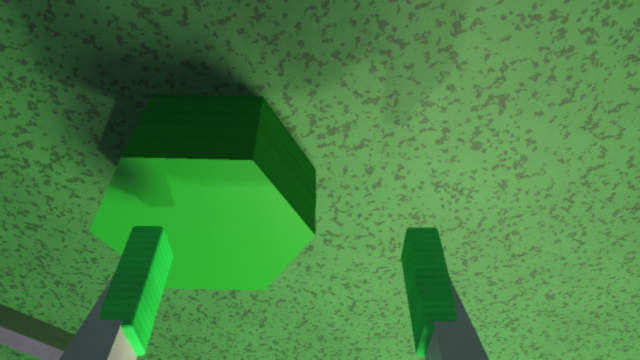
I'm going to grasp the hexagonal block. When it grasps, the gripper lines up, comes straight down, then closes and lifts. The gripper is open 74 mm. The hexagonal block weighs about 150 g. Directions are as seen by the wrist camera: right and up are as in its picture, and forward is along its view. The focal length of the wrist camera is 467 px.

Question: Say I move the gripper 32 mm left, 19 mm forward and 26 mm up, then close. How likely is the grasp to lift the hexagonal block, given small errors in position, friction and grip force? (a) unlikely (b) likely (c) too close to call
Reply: c

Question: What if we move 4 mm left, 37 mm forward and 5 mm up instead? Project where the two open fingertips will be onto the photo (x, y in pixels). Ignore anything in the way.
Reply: [188, 216] and [375, 217]

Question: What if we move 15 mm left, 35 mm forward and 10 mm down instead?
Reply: [158, 254] and [347, 255]

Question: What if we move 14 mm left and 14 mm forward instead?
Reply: [141, 236] and [355, 237]

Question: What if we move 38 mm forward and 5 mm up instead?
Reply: [199, 215] and [386, 216]
